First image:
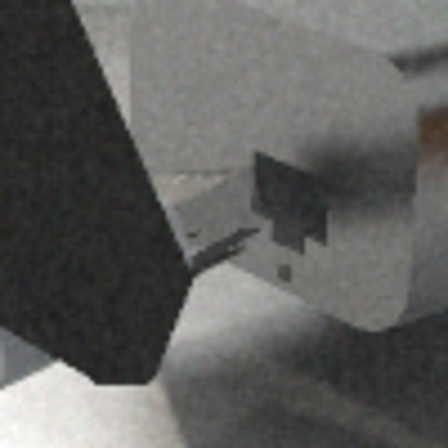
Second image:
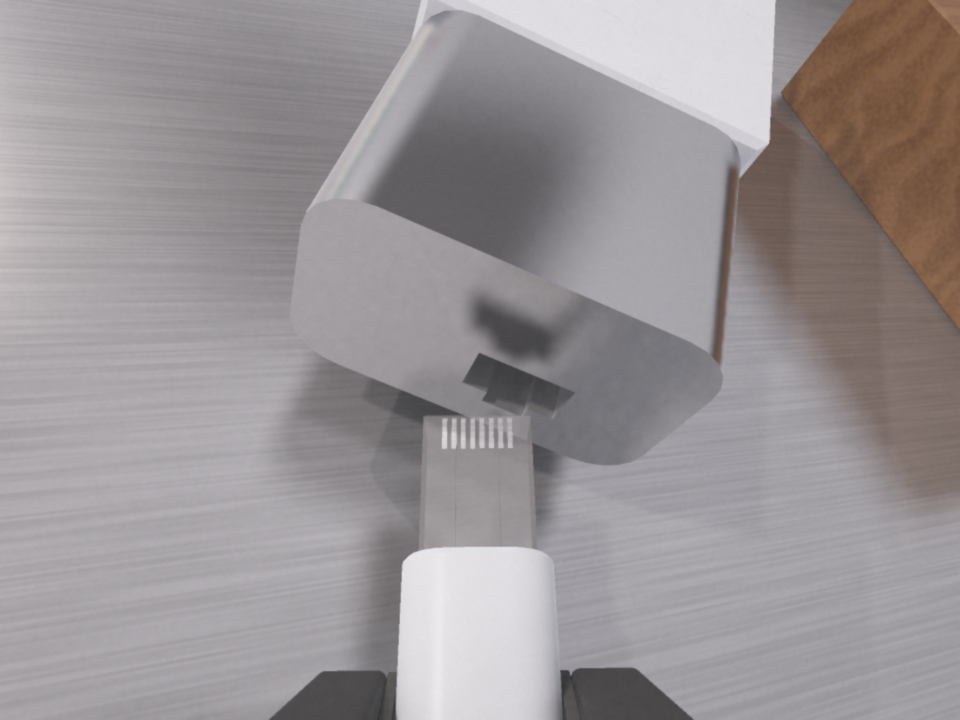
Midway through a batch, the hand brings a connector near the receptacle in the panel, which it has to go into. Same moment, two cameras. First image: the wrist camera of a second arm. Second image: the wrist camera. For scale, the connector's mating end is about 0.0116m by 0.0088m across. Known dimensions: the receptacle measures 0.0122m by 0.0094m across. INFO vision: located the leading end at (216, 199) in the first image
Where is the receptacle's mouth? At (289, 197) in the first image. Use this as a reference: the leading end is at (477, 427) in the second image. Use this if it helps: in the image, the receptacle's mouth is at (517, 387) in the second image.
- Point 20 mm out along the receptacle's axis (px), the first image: (138, 238)
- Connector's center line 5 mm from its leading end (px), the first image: (189, 213)
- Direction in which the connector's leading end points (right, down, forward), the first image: [0.59, -0.28, 0.75]
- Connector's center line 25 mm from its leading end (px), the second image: (478, 668)
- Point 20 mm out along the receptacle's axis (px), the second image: (472, 542)
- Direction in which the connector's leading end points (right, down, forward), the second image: [-0.01, -0.86, 0.50]
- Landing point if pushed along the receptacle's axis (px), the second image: (493, 375)
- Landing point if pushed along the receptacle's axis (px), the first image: (270, 185)

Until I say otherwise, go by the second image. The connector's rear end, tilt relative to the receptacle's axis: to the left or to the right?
Right

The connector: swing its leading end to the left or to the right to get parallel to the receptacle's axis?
Right

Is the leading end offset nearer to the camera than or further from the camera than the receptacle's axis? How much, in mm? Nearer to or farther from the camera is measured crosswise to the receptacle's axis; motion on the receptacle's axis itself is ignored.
Nearer, 1 mm

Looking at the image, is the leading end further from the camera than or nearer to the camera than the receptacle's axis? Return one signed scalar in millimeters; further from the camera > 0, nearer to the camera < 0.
-1

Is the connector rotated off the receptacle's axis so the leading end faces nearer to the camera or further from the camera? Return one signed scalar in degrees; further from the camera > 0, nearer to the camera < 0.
-4

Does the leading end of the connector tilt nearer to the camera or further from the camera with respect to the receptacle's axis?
Nearer

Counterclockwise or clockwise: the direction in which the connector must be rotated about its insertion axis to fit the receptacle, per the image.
clockwise

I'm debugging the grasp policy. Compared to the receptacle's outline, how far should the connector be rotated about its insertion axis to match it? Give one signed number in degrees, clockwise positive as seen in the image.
17°

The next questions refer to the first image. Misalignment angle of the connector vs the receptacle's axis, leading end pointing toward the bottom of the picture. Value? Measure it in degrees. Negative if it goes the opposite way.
-8
